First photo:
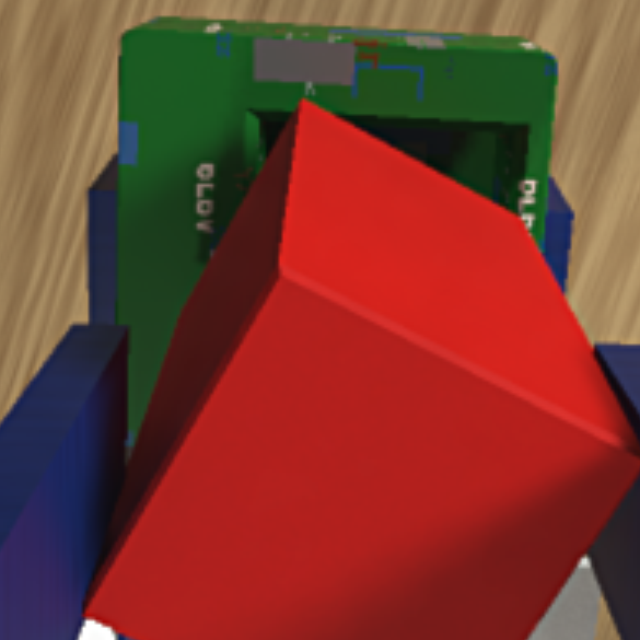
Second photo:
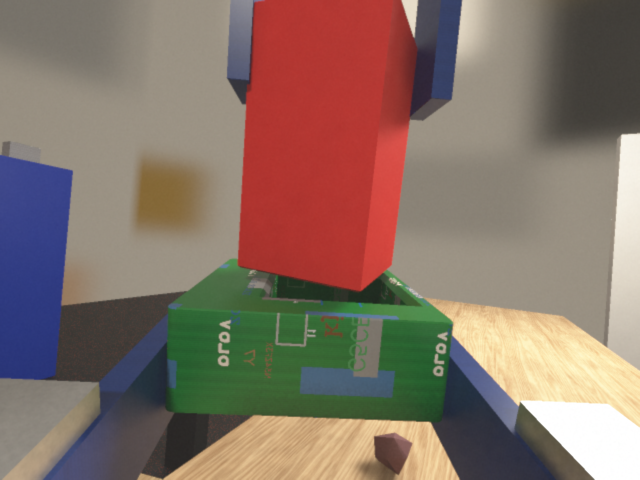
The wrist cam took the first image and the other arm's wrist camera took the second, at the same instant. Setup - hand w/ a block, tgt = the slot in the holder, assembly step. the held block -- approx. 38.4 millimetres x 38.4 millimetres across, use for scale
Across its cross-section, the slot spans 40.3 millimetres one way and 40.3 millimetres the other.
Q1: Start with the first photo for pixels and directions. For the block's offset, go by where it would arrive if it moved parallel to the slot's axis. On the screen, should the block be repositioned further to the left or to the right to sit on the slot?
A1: It should be repositioned further to the right.

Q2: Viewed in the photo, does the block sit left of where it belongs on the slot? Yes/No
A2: Yes

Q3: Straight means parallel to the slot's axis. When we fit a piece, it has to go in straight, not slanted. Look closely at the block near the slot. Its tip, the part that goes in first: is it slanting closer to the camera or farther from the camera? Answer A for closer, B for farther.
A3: A

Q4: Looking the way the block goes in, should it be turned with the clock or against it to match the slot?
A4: Against it

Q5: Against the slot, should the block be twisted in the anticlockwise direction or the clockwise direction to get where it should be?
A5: anticlockwise

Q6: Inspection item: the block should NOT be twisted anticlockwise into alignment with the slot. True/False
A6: False

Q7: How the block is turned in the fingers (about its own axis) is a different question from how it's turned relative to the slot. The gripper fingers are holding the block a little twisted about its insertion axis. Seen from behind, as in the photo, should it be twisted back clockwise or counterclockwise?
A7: Counterclockwise

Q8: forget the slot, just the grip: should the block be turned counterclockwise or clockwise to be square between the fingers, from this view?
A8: counterclockwise

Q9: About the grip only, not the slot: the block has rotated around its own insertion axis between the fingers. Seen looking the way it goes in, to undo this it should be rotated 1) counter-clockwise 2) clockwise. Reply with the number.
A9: 1
